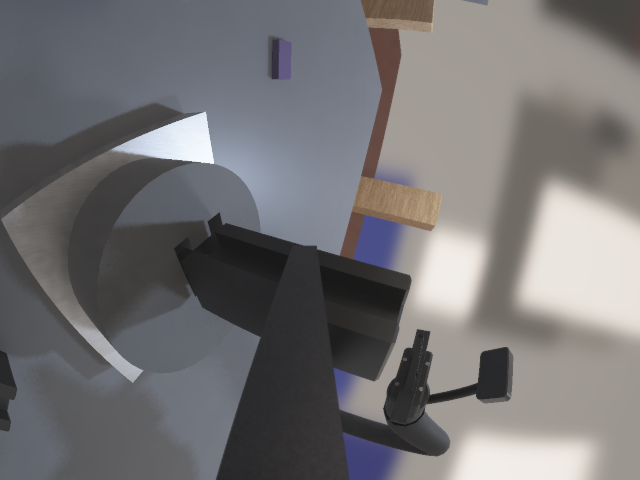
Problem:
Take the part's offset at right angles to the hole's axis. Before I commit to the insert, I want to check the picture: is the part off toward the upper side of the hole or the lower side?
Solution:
It's off toward the lower side in the picture.
